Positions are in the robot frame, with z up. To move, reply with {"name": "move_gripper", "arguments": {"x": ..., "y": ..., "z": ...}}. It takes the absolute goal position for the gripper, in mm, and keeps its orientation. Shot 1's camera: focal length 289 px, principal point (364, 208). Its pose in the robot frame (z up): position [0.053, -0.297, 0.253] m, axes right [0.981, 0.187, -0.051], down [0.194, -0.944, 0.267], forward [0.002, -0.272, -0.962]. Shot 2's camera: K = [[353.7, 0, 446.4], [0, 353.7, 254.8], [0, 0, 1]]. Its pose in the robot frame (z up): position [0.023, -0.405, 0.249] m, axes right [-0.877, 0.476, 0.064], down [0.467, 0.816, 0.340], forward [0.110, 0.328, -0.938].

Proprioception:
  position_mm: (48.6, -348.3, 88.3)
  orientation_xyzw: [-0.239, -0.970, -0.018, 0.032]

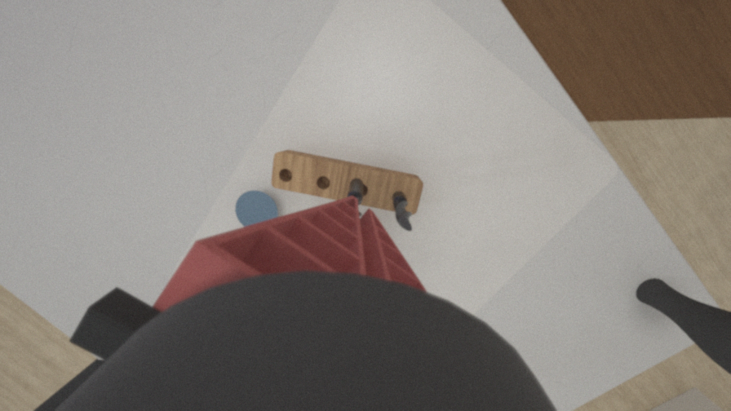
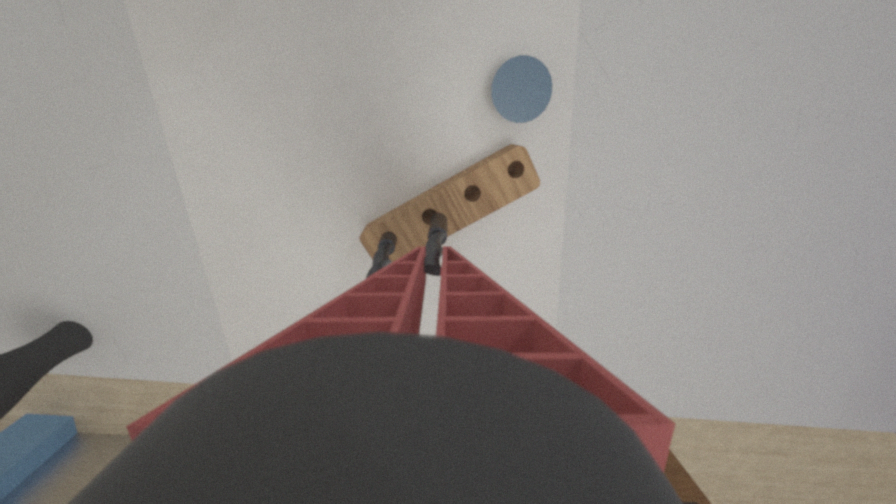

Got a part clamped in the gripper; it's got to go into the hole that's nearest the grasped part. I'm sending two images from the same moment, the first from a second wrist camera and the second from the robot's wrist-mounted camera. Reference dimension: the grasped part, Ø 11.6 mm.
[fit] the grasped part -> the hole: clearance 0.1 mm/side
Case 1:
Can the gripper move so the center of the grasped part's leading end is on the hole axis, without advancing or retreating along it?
{"name": "move_gripper", "arguments": {"x": 53.2, "y": -353.1, "z": 88.3}}
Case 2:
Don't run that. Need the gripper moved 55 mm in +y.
{"name": "move_gripper", "arguments": {"x": 48.6, "y": -293.3, "z": 88.3}}
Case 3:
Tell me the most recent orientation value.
[-0.239, -0.970, -0.018, 0.032]
